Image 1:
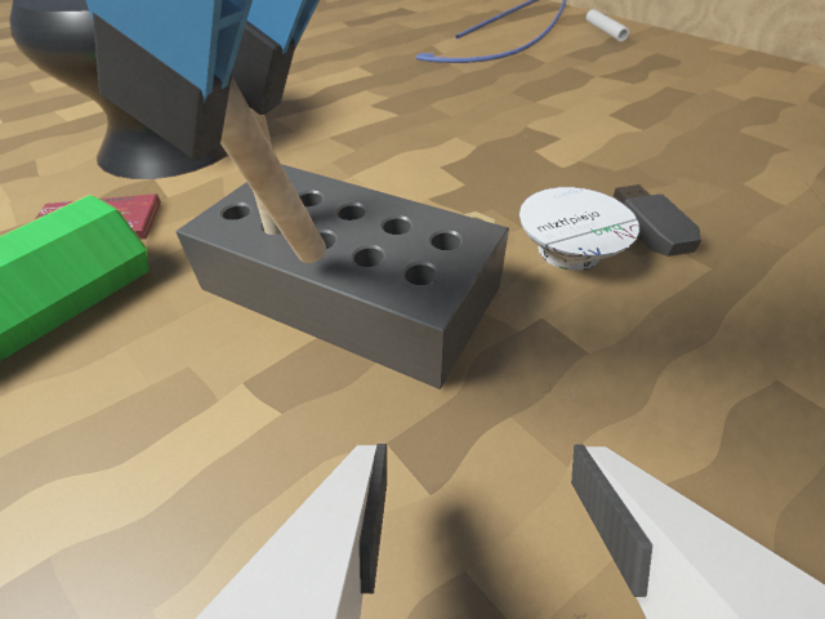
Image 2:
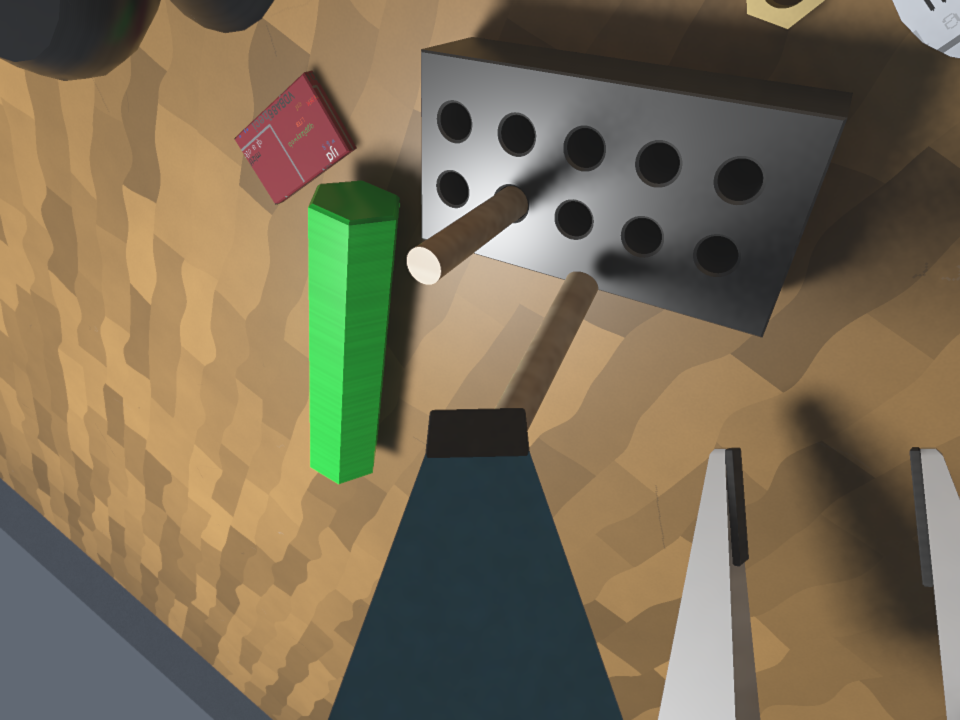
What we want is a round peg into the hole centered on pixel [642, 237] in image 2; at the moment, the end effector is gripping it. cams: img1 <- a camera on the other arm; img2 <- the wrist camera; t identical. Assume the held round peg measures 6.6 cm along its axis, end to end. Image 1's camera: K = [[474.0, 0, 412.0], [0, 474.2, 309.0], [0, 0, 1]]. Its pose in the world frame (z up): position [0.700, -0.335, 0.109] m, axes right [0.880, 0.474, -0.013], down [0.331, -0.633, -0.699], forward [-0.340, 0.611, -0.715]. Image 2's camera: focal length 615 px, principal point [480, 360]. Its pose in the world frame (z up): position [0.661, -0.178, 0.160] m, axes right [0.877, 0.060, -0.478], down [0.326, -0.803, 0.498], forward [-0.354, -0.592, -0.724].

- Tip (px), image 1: [311, 250]
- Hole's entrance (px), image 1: [368, 255]
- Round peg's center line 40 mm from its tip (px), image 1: [249, 148]
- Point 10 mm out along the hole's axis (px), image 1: [366, 229]
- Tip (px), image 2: [582, 284]
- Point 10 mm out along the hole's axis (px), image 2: [629, 252]
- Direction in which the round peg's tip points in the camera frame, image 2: [0.44, -0.75, 0.49]
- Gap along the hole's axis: 7.5 mm
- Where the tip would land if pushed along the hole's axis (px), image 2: [592, 272]
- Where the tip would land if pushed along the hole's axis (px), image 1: [315, 269]
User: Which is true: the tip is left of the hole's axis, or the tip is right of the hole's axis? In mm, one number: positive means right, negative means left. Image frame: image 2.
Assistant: -11.6
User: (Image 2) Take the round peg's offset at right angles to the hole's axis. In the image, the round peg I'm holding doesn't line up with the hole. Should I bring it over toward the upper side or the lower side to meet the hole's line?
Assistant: upper
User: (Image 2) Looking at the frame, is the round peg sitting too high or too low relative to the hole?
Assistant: Too low
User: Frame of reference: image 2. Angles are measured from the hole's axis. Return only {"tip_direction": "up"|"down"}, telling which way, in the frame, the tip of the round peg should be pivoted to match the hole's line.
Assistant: {"tip_direction": "down"}
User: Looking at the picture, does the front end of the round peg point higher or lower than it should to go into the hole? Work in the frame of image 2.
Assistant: higher
